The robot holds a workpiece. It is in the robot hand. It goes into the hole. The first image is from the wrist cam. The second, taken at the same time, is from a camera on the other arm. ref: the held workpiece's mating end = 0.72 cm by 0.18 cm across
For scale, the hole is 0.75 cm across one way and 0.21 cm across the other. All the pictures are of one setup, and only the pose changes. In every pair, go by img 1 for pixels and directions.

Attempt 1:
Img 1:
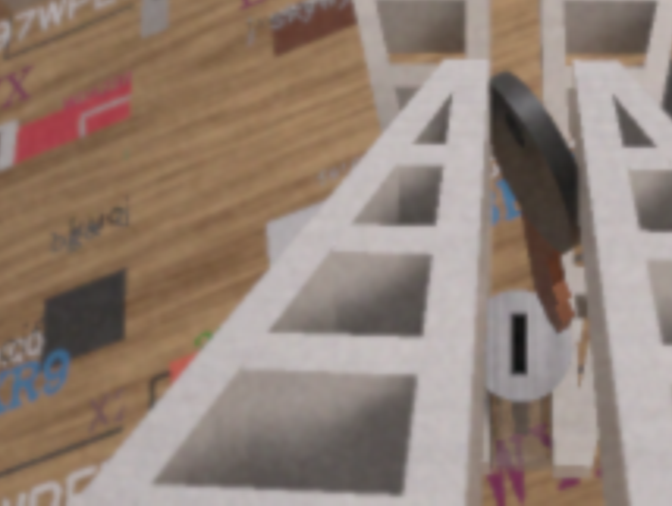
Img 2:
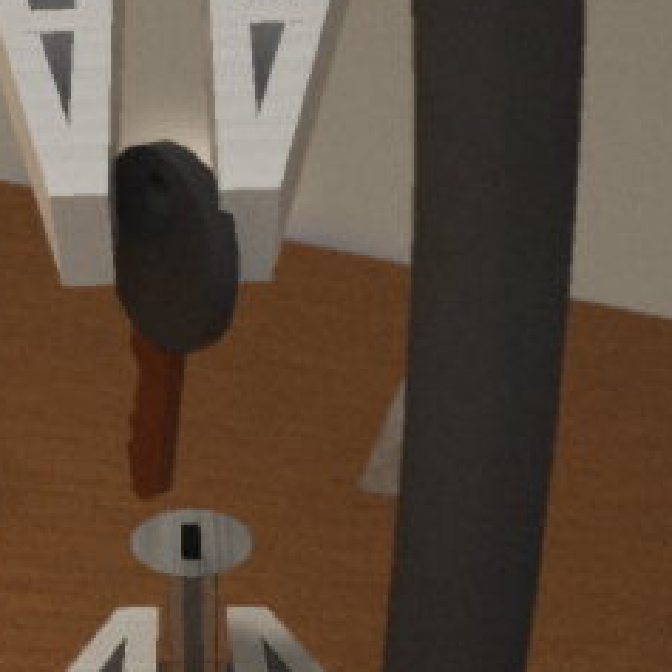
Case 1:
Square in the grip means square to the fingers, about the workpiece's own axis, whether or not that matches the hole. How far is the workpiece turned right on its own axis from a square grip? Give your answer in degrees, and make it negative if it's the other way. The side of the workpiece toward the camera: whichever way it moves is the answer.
31
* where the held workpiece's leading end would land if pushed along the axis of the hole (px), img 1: [558, 344]
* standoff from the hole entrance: 6.2 mm

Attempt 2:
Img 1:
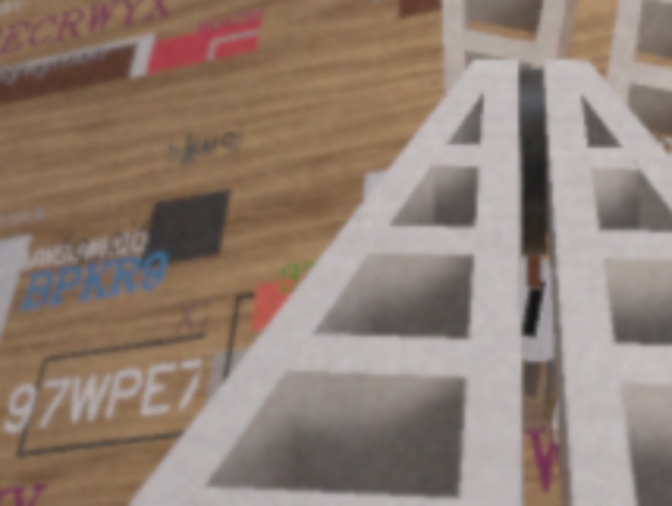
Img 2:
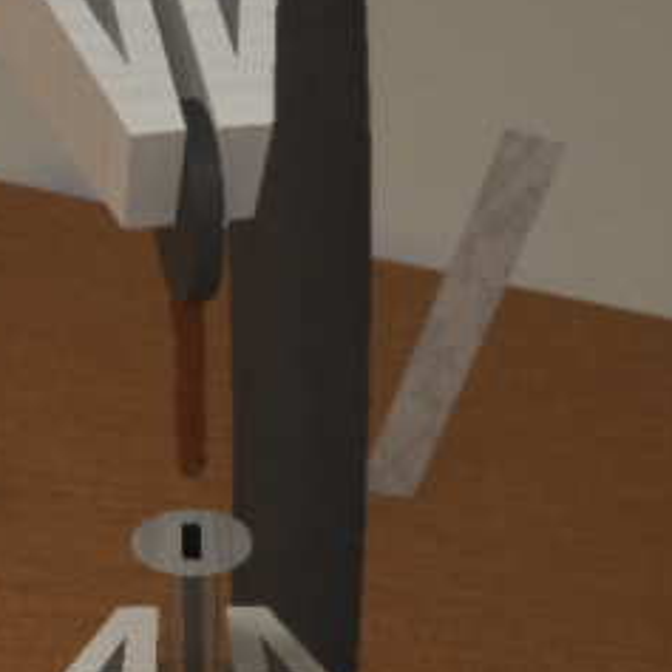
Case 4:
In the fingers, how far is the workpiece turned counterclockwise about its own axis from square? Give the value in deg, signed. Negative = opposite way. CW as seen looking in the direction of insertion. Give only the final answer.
0
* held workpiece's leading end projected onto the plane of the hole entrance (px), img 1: [533, 308]
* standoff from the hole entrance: 8.5 mm

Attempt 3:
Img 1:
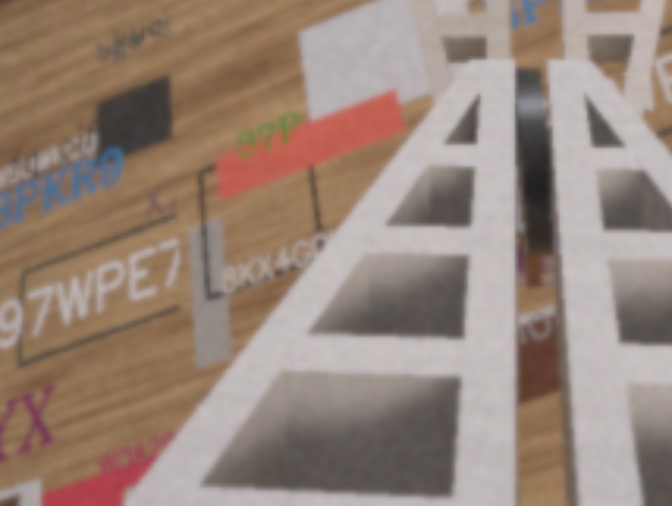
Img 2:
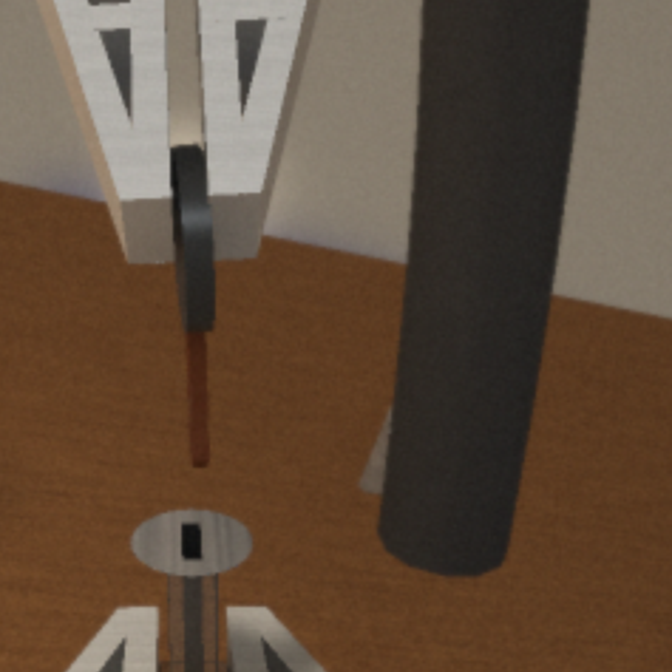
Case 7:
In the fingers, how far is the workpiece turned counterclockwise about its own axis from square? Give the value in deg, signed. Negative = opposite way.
4
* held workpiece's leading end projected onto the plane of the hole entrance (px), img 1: [533, 285]
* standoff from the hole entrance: 3.0 mm
